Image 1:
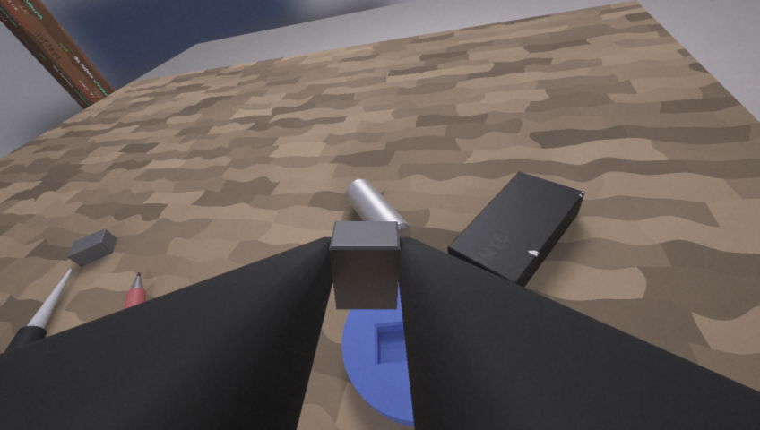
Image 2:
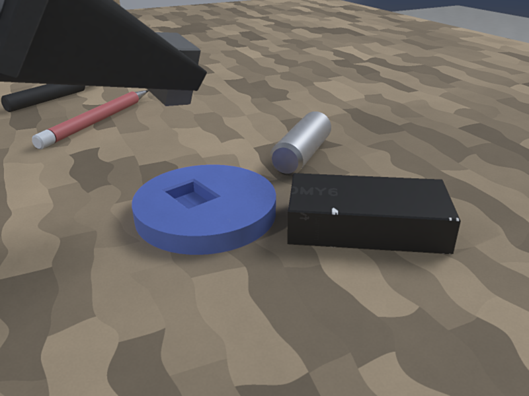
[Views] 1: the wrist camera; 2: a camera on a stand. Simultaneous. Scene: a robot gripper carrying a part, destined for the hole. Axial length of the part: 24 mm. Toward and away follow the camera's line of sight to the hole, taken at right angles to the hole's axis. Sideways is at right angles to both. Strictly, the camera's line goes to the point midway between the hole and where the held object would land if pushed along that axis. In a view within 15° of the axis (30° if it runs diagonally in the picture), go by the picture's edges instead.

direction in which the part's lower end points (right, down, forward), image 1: [0.00, 0.81, 0.58]
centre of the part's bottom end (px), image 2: (167, 96)
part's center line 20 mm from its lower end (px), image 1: (365, 245)
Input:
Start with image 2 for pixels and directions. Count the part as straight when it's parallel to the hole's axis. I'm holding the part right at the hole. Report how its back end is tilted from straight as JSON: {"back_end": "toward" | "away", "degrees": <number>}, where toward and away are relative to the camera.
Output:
{"back_end": "toward", "degrees": 7}
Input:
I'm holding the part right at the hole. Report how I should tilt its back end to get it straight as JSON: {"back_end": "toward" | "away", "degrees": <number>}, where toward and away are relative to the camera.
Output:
{"back_end": "away", "degrees": 7}
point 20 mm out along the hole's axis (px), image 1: (393, 318)
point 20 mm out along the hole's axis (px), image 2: (187, 154)
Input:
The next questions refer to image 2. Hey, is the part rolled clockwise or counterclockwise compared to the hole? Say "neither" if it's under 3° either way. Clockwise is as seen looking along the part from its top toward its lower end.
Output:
neither
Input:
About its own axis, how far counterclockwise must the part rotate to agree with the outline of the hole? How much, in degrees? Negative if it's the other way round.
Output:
0
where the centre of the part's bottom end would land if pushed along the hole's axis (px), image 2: (178, 193)
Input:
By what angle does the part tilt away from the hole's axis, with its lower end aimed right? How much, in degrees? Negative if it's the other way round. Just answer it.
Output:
-14
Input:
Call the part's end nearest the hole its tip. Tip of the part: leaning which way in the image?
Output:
Left
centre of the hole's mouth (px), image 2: (190, 192)
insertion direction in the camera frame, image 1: [0.22, 0.69, 0.69]
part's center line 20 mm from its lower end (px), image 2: (174, 50)
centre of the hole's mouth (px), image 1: (401, 341)
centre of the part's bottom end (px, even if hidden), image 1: (367, 294)
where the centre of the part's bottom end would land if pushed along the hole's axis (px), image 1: (394, 353)
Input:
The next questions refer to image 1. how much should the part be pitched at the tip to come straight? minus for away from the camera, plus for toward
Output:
-5°
